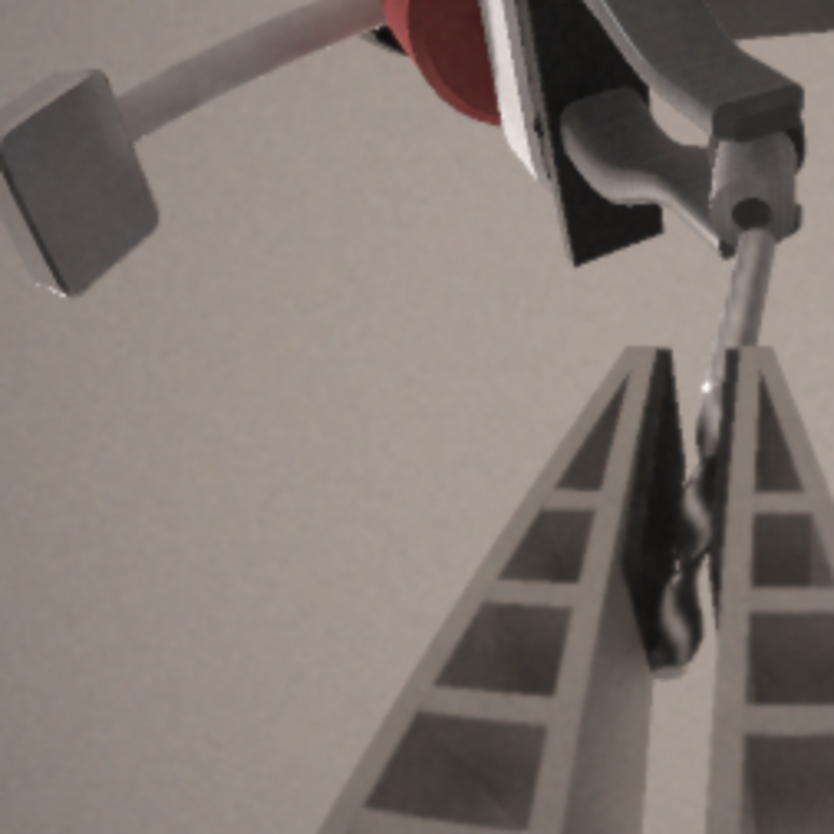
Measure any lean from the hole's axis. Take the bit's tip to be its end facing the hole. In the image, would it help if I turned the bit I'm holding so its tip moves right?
No

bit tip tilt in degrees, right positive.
6.1

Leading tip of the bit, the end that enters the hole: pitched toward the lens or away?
Toward the lens

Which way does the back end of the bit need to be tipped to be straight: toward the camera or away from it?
The back end needs to be tipped toward the camera.

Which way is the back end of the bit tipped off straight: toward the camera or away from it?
The back end is tipped away from the camera.

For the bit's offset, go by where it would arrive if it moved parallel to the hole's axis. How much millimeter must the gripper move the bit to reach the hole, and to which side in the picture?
1.0 mm to the left

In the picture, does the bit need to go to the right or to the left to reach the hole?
It needs to go to the left.

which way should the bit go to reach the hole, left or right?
left

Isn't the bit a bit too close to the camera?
No

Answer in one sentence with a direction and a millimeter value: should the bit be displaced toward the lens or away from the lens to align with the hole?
It should be displaced 2.4 mm toward the lens.
